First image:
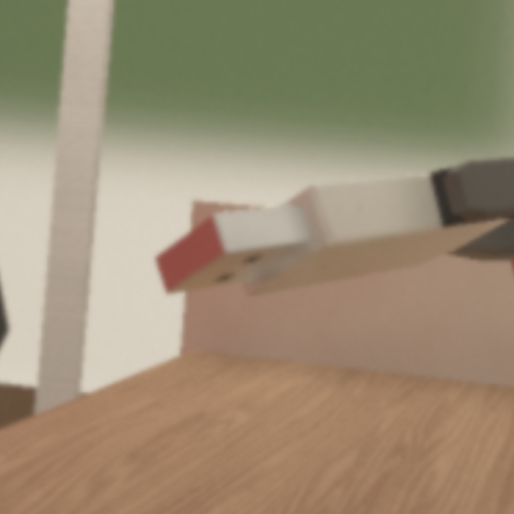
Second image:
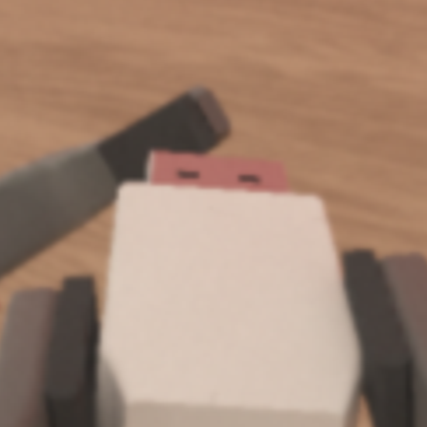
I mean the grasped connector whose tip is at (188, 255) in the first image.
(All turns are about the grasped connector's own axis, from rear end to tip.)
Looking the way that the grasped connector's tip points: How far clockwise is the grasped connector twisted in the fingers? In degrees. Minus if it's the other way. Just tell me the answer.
10
